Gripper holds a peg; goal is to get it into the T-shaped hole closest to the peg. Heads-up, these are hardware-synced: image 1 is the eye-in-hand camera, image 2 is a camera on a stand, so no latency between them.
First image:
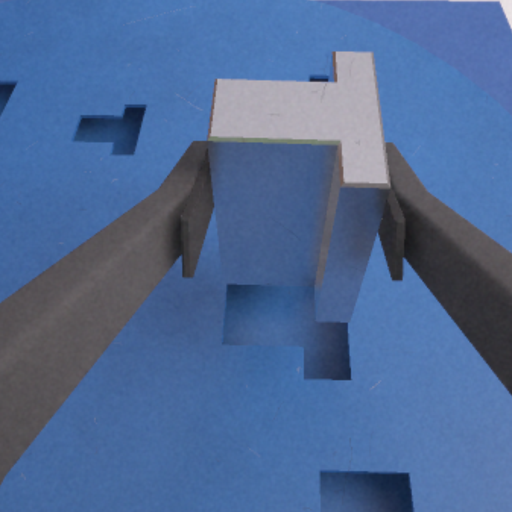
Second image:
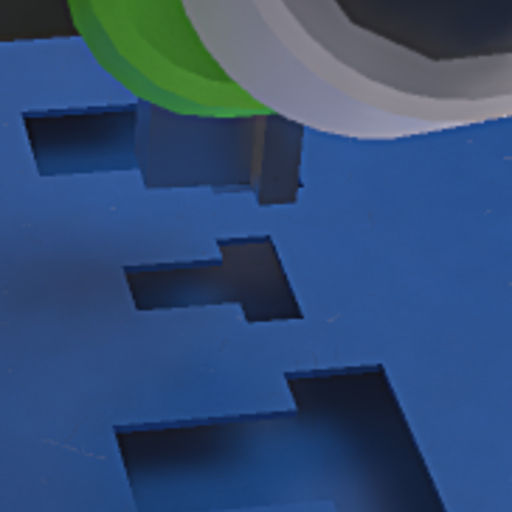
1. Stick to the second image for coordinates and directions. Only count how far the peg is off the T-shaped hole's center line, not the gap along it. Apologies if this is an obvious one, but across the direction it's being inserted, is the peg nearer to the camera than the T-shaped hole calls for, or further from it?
further
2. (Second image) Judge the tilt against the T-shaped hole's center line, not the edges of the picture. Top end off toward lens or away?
toward
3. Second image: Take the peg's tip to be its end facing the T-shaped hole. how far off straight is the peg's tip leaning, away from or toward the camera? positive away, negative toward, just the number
+3°
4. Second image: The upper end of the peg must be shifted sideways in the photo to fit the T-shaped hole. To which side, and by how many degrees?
Left, 2°
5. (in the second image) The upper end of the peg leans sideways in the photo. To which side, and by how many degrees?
Right, 2°
